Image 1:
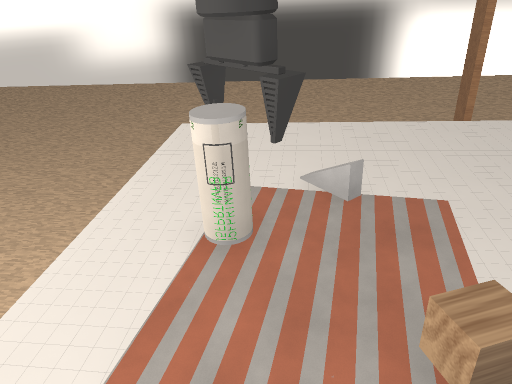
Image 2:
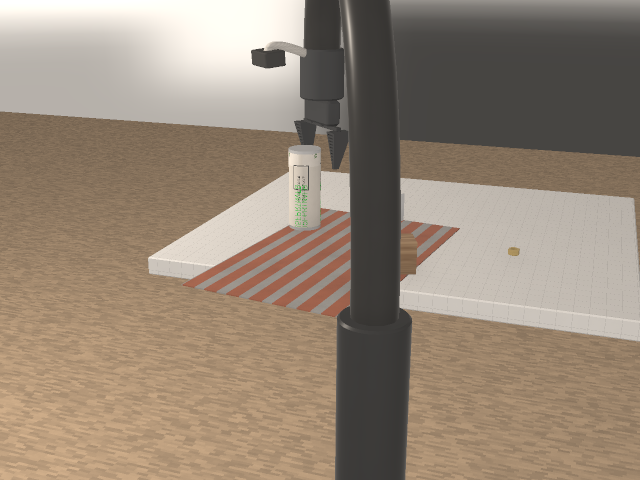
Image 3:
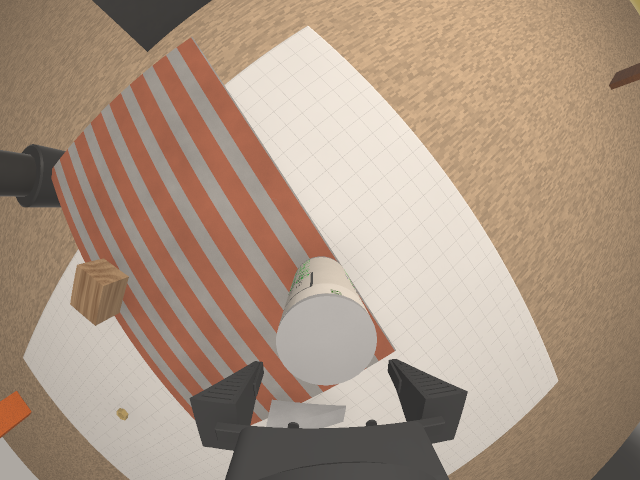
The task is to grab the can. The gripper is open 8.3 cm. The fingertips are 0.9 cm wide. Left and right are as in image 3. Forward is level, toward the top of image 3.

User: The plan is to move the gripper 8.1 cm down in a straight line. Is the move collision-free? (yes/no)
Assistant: no
